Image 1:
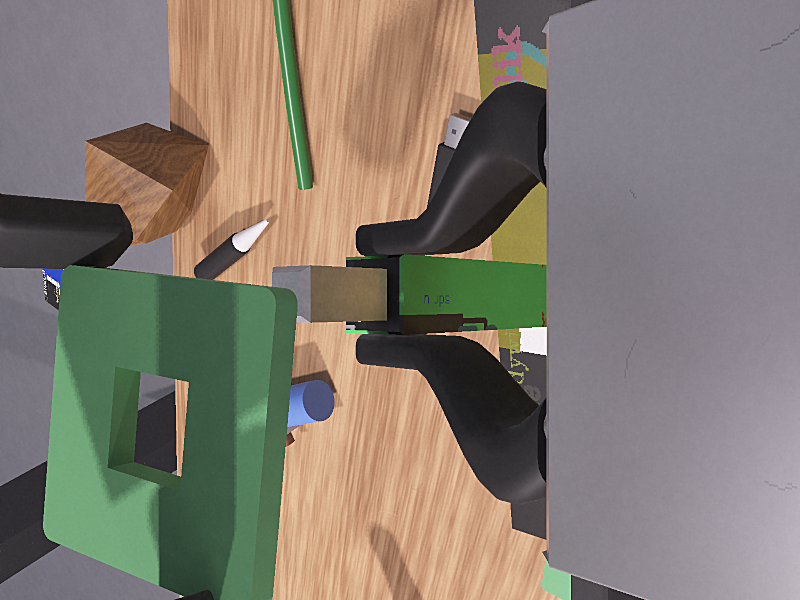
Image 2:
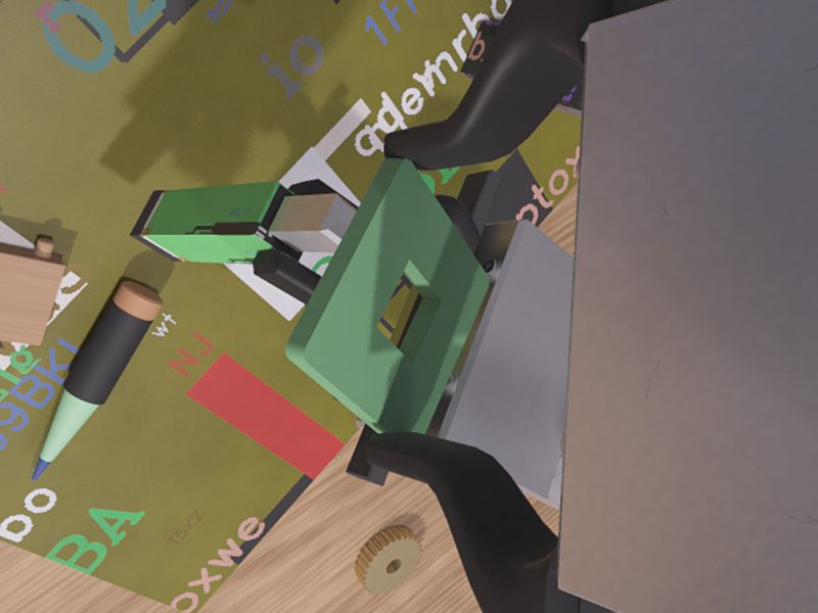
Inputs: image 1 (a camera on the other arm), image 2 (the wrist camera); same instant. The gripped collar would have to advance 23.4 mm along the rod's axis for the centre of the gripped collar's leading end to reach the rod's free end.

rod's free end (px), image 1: (286, 294)
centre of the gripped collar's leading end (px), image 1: (172, 422)
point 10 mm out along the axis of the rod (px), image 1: (239, 293)
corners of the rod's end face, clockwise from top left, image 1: (272, 272), (301, 271), (301, 316), (272, 315)
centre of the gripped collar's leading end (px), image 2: (391, 309)
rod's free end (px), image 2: (346, 223)
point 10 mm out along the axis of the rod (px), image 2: (376, 223)
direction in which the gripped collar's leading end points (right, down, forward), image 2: [-0.80, -0.13, 0.58]
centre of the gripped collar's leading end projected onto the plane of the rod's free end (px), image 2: (318, 301)
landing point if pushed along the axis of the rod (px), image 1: (293, 404)

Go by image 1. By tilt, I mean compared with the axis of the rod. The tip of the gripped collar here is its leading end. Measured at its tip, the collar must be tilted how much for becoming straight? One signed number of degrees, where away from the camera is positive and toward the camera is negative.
-10°

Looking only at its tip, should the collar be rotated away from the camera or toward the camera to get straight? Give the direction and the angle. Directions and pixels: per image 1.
Toward the camera, 10°

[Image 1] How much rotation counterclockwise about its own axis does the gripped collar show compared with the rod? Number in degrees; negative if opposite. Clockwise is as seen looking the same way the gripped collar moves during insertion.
-5

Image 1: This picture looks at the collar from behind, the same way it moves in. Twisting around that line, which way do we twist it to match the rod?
Counterclockwise.

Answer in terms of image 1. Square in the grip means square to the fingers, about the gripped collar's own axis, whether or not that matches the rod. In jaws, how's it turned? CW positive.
+30°

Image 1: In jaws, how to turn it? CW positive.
-30°

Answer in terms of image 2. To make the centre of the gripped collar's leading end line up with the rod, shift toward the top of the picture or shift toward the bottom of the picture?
up

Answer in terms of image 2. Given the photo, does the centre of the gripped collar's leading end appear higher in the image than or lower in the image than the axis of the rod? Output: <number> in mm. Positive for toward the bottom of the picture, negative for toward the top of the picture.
18
